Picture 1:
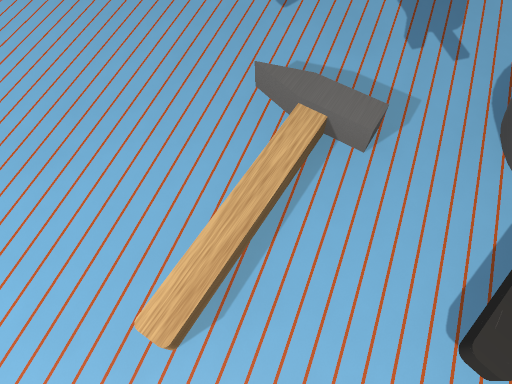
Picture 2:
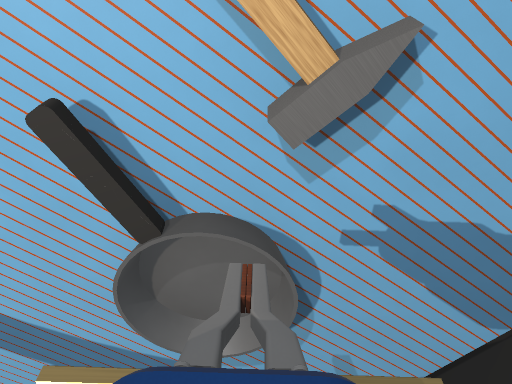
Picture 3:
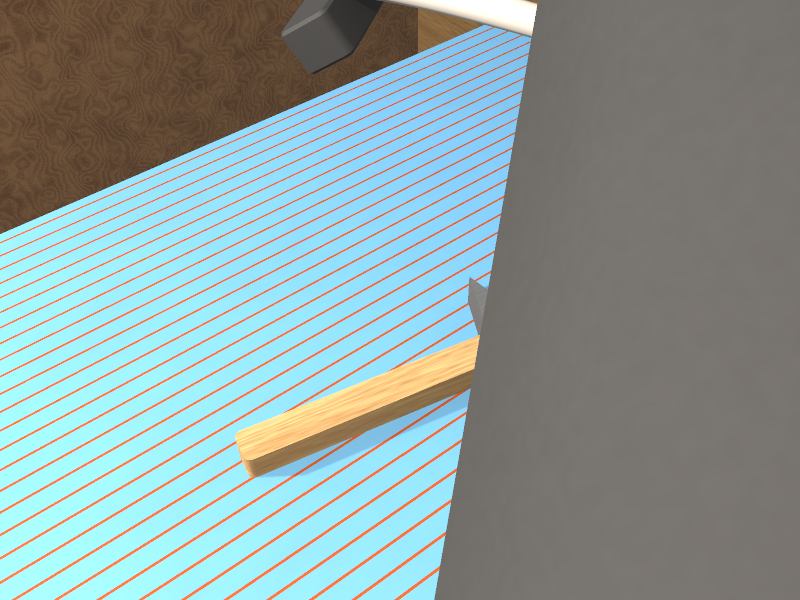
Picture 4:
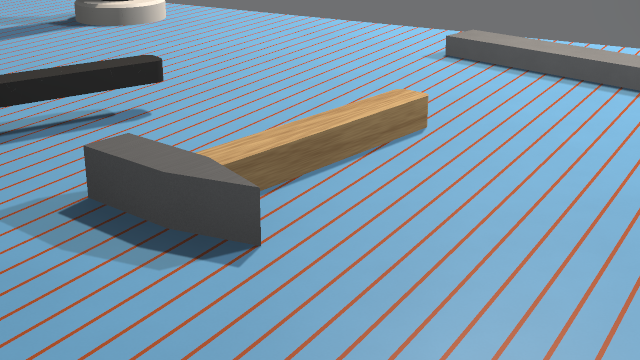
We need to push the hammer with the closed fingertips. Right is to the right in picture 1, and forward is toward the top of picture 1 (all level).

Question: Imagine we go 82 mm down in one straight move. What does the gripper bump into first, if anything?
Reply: Nothing
